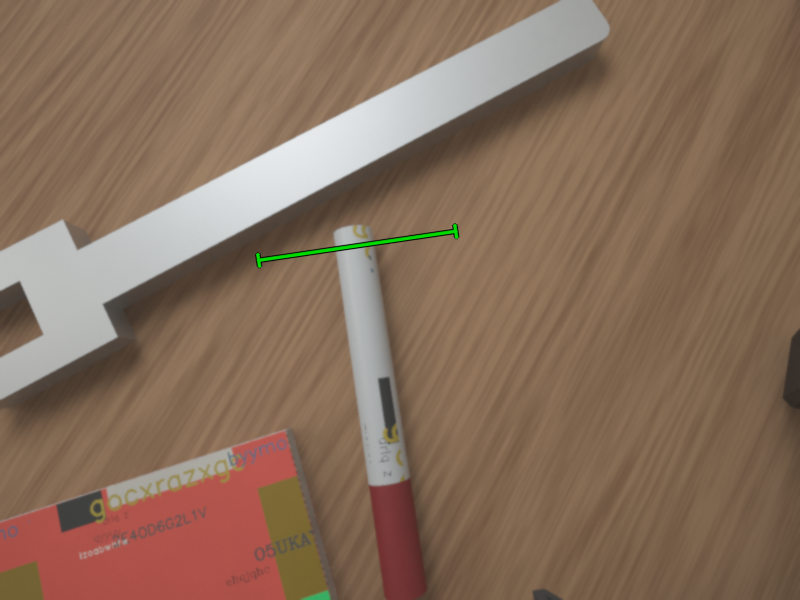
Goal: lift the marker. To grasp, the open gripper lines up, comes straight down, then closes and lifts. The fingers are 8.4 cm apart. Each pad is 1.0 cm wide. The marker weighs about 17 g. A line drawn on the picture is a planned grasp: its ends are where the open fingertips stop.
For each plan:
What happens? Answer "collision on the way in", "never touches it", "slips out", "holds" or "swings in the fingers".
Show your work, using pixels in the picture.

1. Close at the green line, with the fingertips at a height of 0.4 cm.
Open fingertips: (258, 260) and (455, 231)
Way in: clear.
The fingers overlap it by 1.2 cm from their tips.
Width at the pads: 1.5 cm
Once gripped, the pads press on it head-on.
Weight: about 17 g
Center of mass: (377, 402), 6.5 cm horizontally from the middle of where it's gripped
The pads can hold that.
Answer: holds
